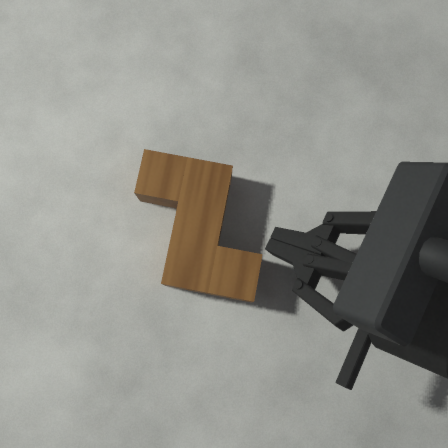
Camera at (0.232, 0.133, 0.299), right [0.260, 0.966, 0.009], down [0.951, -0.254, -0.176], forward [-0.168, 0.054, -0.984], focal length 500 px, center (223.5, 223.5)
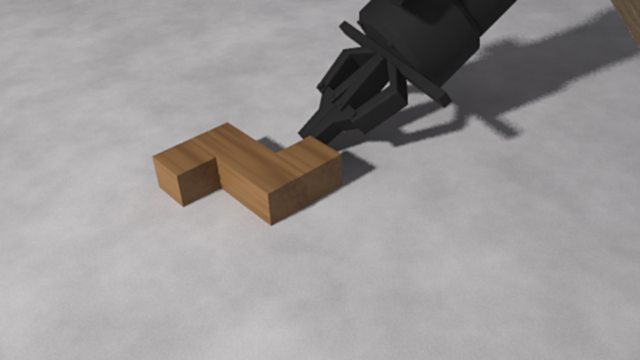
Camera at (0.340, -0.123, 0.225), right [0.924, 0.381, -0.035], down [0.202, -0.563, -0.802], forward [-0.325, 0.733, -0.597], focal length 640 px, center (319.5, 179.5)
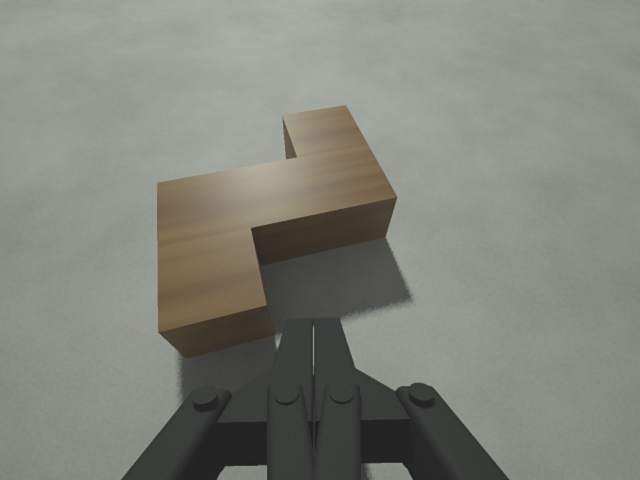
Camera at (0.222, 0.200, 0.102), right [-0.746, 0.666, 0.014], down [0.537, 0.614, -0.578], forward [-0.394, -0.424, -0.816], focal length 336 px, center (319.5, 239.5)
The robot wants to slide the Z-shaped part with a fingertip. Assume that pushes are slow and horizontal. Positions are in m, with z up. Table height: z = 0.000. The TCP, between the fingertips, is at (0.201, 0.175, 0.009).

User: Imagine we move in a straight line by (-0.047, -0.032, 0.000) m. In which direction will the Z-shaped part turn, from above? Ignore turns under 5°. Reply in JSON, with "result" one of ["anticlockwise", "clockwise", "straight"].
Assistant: {"result": "anticlockwise"}

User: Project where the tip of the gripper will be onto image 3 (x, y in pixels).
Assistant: (351, 190)

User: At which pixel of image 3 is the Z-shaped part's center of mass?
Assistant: (278, 211)
